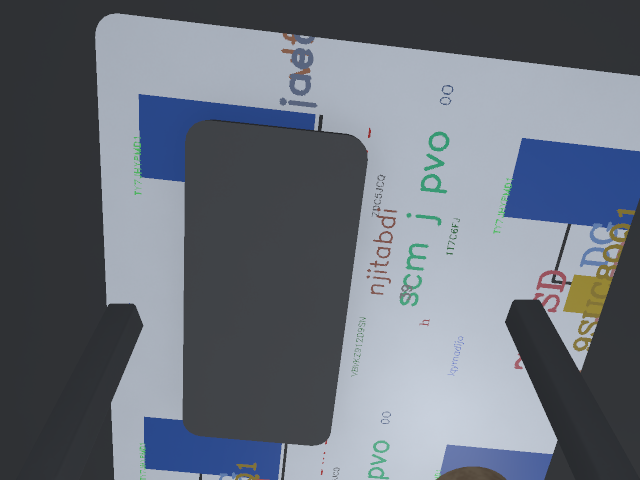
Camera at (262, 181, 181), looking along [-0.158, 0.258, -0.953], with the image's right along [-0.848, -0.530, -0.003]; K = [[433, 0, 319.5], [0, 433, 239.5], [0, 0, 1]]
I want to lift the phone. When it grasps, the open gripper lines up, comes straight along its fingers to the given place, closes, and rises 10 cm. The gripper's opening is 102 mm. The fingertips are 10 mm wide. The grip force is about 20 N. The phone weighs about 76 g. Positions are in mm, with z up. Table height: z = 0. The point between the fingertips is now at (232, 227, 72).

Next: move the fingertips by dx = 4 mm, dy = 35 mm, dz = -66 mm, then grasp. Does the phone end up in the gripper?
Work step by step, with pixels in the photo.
Open fingertips: (159, 300) and (389, 298)
Their height above the table: 6 mm
Way in: clear.
The fingers overlap it by 4 mm from their tips.
Width at the pads: 72 mm
Once gripped, the pads press on it about 5° from head-on.
Weight: about 76 g
Center of mass: (267, 298)
The pads can hold that.
Answer: Yes
